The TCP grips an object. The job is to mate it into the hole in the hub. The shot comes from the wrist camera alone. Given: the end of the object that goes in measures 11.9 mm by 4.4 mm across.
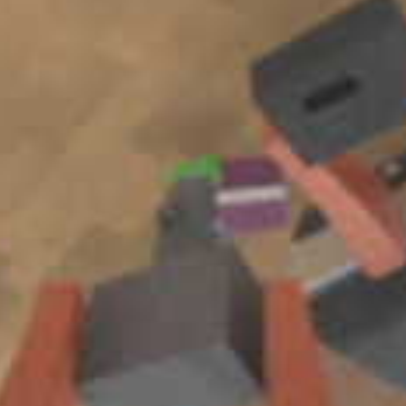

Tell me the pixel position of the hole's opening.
(330, 96)
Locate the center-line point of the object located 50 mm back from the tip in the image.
(169, 365)
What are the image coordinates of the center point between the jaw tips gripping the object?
(174, 306)
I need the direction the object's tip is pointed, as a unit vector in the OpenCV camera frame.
[0.03, -0.55, 0.83]
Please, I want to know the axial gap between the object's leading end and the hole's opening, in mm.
2 mm
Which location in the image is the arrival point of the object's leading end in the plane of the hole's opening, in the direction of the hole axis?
(194, 163)
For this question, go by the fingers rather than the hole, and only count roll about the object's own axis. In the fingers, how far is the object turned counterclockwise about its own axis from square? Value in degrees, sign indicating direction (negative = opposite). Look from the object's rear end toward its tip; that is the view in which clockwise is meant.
+24.9
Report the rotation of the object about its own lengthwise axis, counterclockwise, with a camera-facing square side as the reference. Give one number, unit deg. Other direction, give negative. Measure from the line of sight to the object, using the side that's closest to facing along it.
+32.9
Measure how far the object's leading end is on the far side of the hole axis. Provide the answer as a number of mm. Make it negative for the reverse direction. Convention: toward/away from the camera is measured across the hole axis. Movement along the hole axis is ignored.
+16
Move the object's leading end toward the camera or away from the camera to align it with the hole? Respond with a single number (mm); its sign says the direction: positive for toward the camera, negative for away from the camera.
+16
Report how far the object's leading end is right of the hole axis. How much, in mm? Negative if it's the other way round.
-30
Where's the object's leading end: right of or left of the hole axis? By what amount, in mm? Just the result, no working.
left, 30 mm
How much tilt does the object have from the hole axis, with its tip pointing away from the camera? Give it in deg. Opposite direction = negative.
+0.9
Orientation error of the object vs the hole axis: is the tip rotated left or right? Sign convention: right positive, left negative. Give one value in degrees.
+2.2
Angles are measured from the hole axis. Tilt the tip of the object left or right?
Left
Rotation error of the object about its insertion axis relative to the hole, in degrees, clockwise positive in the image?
+8.3
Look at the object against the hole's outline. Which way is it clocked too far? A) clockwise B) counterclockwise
A
